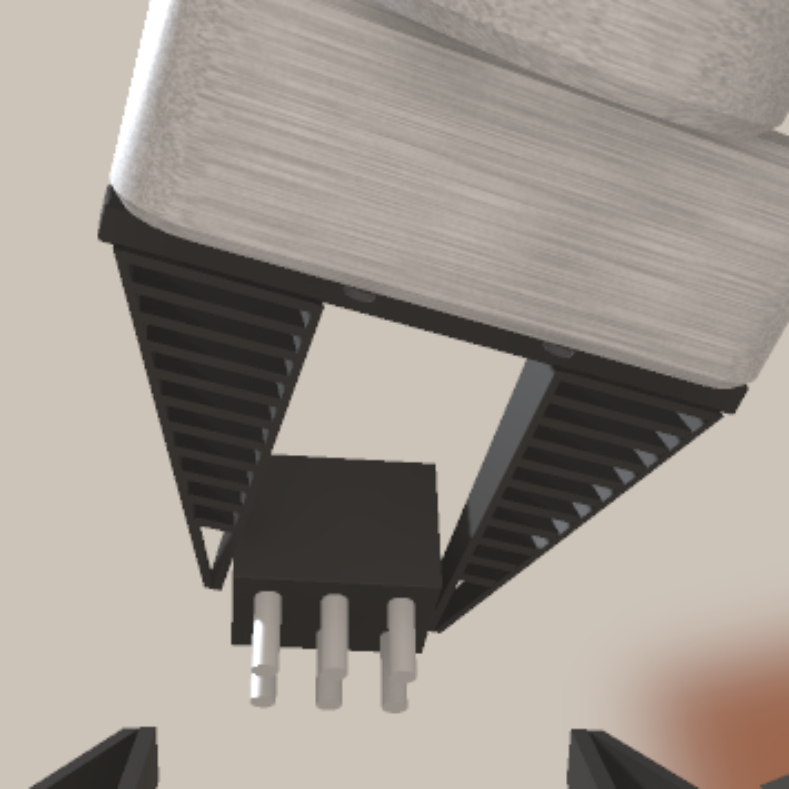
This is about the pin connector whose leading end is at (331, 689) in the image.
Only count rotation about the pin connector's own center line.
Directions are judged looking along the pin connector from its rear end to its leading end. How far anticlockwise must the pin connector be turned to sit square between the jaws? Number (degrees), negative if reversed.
16
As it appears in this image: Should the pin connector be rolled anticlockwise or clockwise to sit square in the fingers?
Clockwise
